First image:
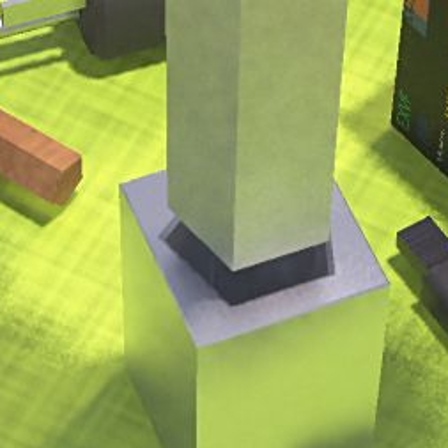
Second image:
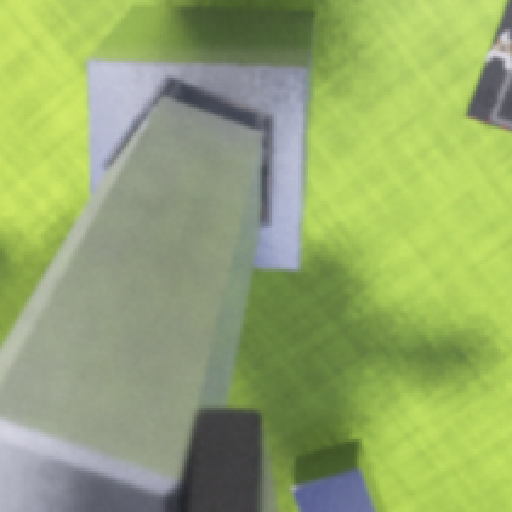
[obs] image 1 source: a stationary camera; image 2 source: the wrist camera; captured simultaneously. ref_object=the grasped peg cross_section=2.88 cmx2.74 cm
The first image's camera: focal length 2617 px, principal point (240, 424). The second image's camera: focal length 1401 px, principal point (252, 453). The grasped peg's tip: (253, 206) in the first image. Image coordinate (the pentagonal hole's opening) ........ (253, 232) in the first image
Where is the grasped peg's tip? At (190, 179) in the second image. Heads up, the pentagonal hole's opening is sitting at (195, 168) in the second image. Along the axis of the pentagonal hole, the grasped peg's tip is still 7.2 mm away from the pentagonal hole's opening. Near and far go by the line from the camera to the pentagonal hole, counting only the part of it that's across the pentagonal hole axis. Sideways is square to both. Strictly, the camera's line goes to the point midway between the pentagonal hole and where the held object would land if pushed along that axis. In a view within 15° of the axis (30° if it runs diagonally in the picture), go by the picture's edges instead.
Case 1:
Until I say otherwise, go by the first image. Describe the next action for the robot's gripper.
It's lined up and straight, so slide it straight in.
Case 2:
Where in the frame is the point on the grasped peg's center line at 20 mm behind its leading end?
(256, 135)
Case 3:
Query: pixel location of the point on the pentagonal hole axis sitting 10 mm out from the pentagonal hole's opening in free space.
(254, 198)
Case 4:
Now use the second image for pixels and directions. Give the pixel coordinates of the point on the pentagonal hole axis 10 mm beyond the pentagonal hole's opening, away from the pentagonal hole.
(190, 184)
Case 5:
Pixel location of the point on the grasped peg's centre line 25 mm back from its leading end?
(174, 222)
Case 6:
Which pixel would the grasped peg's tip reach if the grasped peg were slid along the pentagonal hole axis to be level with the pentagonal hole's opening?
(194, 168)
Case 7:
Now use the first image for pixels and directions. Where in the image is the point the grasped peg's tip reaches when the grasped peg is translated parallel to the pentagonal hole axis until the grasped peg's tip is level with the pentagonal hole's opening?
(252, 231)
